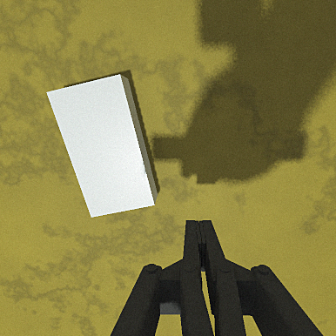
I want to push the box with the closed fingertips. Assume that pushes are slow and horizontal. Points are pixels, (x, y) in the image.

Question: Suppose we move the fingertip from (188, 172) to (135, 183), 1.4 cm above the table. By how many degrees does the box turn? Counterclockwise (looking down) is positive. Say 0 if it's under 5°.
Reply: -18

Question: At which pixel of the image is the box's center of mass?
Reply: (109, 149)

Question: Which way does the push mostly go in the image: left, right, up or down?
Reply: left
